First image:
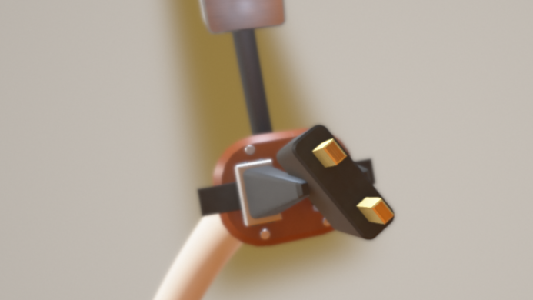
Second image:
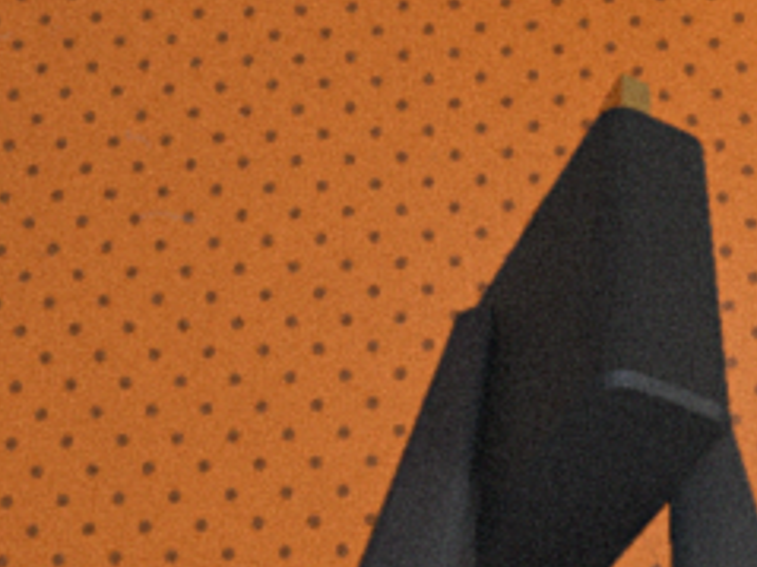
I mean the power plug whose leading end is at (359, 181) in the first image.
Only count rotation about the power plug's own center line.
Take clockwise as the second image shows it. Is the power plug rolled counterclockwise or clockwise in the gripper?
Clockwise

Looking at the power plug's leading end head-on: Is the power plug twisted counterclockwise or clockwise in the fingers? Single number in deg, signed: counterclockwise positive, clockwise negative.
29.7

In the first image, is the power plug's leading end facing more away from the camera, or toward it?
Toward

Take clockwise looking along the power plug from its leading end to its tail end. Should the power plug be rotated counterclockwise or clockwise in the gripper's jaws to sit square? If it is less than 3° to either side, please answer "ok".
Clockwise

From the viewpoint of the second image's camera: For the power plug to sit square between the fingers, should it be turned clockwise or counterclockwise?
Counterclockwise
